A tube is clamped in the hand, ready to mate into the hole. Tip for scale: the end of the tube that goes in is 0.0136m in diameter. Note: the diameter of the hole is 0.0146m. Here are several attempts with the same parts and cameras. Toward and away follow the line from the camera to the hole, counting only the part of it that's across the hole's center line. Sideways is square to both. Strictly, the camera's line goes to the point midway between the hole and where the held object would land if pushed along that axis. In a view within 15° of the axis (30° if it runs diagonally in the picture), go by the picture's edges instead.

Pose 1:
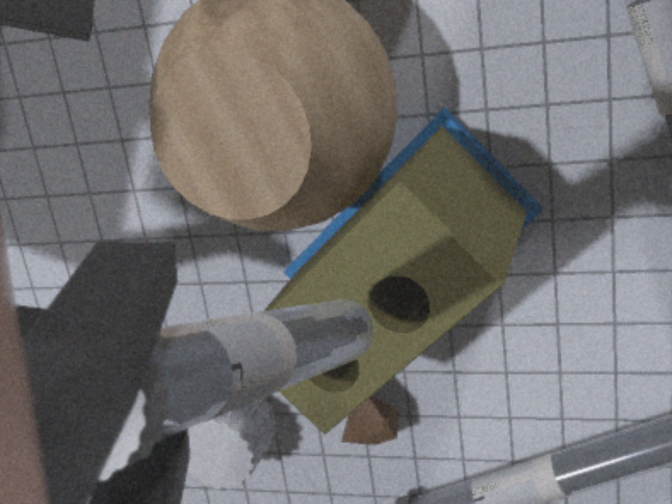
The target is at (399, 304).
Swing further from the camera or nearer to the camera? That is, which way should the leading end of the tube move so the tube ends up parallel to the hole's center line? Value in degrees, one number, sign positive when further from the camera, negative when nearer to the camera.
-18.7
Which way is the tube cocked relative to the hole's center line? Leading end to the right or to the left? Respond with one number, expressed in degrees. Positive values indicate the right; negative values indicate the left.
+10.1
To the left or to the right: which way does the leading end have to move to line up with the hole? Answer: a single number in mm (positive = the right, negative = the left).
+7.8
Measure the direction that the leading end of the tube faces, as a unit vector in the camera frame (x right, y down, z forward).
[0.27, -0.08, 0.96]

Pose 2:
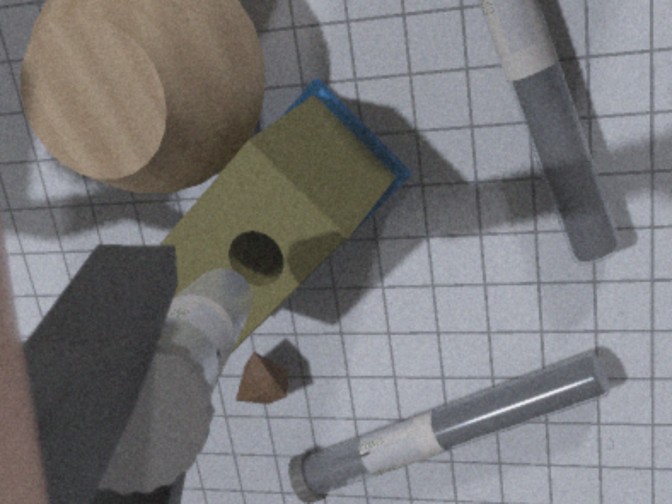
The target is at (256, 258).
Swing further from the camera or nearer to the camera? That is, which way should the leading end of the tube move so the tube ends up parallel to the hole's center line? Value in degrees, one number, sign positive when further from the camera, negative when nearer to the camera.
-25.1
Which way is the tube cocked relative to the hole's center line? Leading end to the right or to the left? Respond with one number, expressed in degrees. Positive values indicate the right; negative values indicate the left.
-0.7
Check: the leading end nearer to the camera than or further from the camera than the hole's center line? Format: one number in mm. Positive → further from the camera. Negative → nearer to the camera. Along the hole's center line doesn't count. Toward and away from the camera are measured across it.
-2.3
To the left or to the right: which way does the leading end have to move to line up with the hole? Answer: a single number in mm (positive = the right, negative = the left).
-0.8
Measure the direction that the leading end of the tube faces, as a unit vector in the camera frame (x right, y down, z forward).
[-0.04, -0.15, 0.99]

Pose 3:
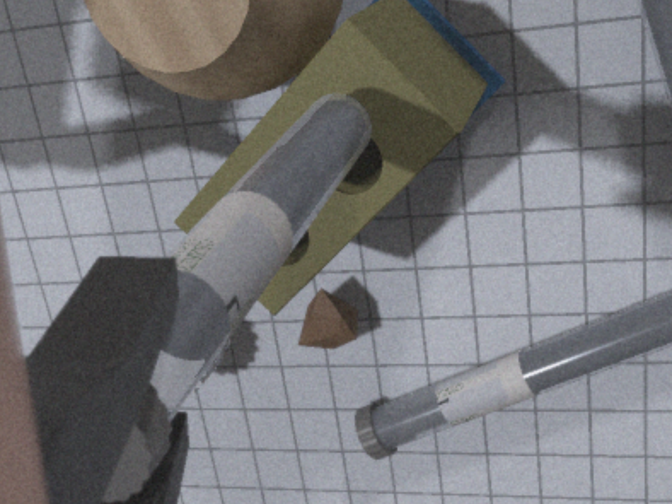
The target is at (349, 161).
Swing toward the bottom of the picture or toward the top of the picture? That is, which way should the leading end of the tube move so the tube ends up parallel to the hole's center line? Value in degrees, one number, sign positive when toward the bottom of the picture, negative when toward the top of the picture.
+4.4
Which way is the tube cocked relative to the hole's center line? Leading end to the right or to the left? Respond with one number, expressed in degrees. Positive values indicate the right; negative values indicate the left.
+0.7
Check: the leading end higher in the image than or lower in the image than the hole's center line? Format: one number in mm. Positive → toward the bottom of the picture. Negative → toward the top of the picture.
-10.1
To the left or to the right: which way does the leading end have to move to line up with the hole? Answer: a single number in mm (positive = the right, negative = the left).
-0.1
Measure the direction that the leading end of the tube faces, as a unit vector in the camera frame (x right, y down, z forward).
[0.26, -0.50, 0.83]

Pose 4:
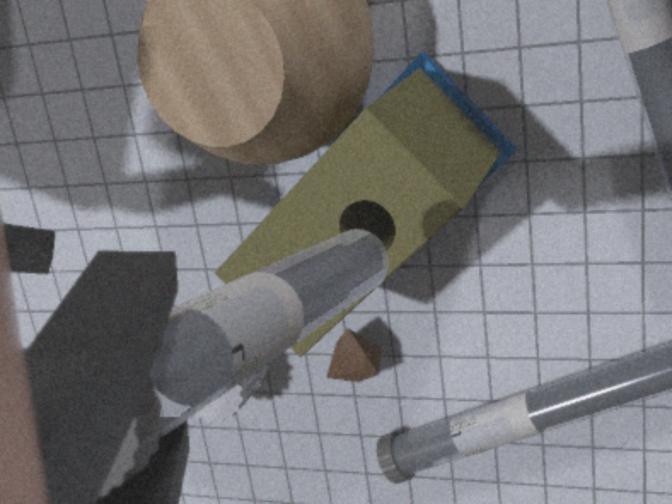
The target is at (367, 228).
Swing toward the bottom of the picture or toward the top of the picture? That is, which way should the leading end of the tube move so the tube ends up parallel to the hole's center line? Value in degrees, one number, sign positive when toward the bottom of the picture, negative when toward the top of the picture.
-11.6
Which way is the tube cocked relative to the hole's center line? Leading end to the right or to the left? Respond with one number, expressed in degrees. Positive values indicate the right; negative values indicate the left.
-0.3
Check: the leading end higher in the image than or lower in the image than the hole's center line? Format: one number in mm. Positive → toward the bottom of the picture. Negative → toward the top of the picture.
-4.1
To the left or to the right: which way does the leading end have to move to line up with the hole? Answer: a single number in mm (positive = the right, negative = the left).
-7.4
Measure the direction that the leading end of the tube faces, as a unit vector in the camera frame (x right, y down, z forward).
[0.31, -0.23, 0.92]

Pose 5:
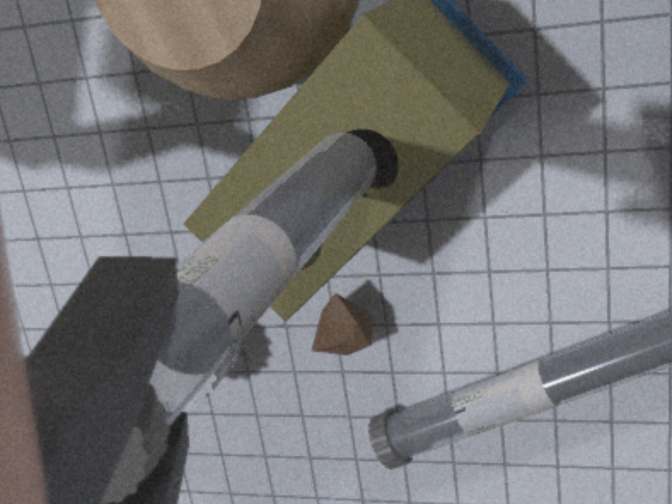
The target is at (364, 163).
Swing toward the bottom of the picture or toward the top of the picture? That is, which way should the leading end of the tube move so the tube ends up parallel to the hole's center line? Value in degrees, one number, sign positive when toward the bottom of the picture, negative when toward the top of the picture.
0.0
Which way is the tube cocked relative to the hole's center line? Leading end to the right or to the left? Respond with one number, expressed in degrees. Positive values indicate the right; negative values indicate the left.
0.0
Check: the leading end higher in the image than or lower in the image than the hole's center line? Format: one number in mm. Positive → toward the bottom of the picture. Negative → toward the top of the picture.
-0.3
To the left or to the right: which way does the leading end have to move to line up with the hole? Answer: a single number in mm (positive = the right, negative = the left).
+3.4
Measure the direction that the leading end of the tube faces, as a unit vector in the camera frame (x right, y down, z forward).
[0.27, -0.43, 0.86]

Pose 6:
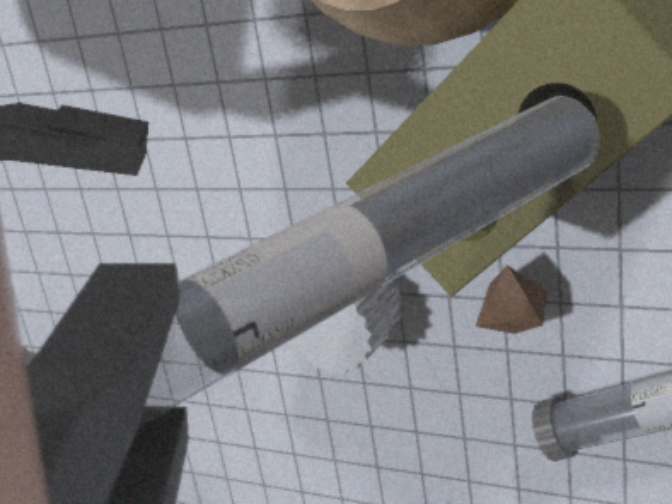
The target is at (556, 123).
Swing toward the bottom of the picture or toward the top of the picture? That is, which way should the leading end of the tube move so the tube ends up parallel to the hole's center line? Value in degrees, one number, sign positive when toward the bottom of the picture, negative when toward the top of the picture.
+6.0
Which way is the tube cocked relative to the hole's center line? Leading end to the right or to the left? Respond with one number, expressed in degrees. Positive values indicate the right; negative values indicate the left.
+20.3
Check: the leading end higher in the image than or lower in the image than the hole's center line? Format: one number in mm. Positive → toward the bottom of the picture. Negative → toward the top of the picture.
0.0
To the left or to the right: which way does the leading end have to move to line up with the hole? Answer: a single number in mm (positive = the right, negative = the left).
-3.4
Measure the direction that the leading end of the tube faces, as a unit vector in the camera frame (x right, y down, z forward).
[0.72, -0.43, 0.54]

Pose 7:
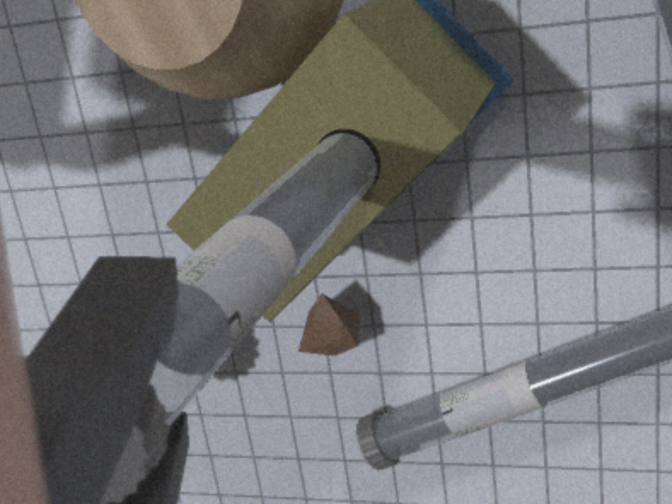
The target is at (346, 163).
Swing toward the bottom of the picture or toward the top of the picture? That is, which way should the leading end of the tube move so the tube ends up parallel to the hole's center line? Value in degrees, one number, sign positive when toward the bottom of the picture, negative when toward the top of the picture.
-0.1
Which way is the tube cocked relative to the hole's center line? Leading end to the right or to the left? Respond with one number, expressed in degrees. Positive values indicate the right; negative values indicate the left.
0.0
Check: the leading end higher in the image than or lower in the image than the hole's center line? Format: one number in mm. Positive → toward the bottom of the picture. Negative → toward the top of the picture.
+0.1
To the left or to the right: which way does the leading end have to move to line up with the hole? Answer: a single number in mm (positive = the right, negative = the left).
0.0
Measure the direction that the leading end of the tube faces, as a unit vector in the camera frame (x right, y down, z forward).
[0.27, -0.43, 0.86]

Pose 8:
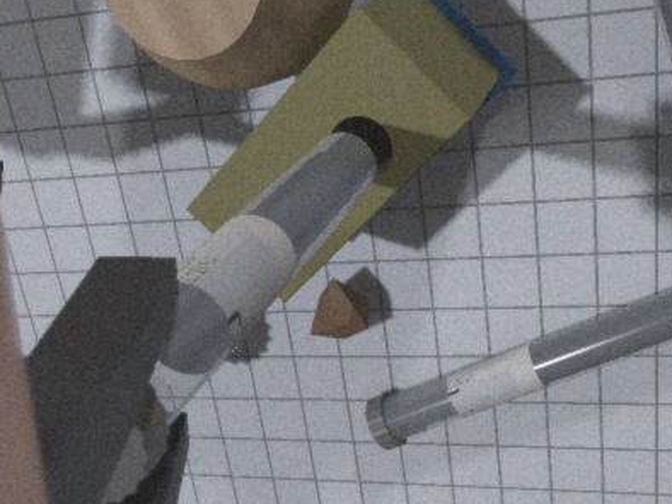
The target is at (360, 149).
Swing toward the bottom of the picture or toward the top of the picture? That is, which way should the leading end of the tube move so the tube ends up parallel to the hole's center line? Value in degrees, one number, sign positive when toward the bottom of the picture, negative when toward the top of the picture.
0.0
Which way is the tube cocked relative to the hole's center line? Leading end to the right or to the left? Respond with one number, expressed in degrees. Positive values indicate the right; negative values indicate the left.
0.0
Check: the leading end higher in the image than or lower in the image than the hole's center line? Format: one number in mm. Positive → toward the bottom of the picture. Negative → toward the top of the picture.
0.0
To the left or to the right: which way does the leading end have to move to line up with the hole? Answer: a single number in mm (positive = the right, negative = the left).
0.0
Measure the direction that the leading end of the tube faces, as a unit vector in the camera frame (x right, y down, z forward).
[0.27, -0.43, 0.86]
